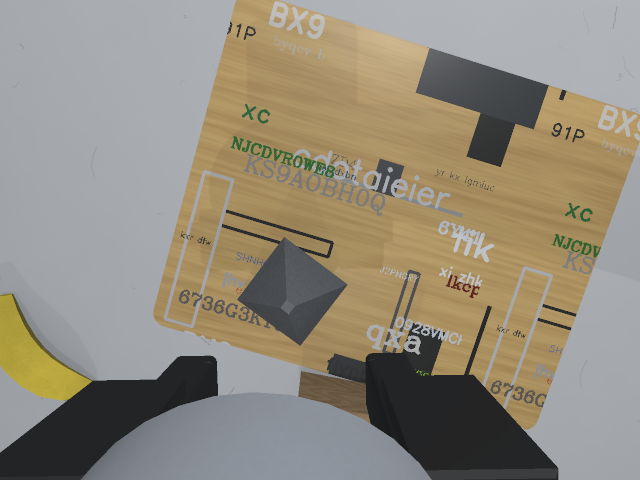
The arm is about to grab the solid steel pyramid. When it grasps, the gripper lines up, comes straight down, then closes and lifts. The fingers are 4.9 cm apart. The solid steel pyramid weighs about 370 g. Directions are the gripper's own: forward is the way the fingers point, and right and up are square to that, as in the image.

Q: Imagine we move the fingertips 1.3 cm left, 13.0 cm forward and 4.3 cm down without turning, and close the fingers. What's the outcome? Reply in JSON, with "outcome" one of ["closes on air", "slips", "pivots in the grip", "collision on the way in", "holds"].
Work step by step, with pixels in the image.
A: Open fingertips: (251, 356) and (323, 355)
Their height above the table: 1.4 cm
Way in: clear.
Between the pads: nothing. They close 0.4 cm to the side of it.
Answer: {"outcome": "closes on air"}
